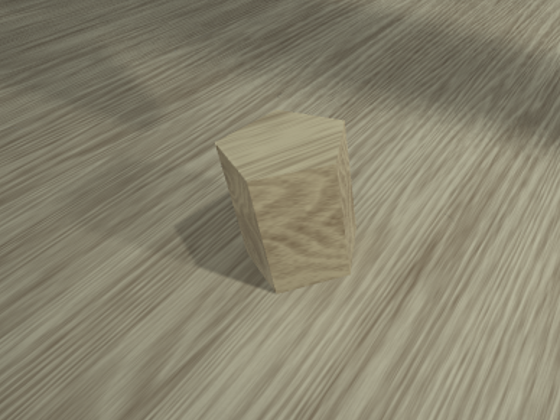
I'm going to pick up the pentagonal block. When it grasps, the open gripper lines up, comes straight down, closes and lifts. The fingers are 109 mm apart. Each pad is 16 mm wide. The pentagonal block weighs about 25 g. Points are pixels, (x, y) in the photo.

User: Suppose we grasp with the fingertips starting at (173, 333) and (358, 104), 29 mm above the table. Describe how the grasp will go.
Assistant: It's held firmly, and lifts cleanly.
